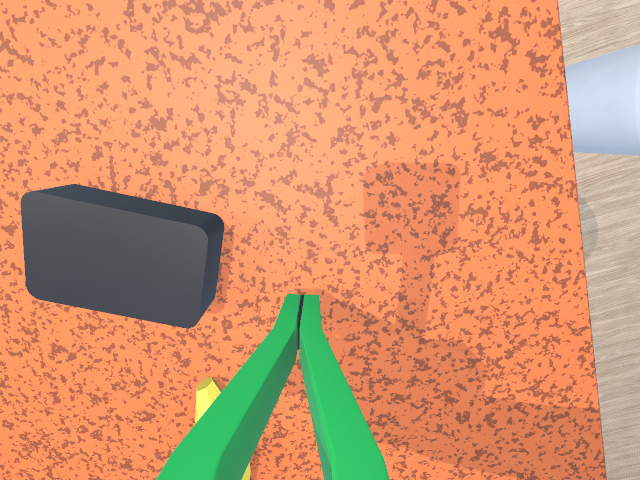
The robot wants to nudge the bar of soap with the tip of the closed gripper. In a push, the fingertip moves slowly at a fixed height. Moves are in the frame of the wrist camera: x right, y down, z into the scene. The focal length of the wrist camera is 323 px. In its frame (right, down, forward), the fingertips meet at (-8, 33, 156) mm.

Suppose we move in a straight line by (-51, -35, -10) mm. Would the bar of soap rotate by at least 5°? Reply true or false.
true
